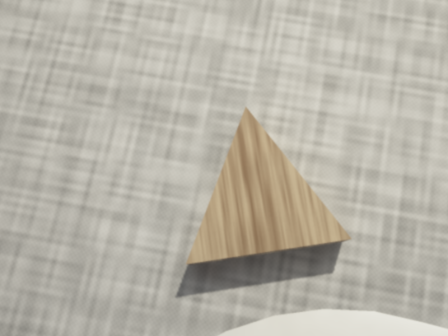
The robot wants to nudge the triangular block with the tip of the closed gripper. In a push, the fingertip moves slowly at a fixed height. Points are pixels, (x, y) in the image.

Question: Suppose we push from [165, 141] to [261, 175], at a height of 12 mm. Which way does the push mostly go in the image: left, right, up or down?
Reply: right

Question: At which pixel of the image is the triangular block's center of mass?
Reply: [260, 204]

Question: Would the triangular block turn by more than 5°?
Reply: Yes
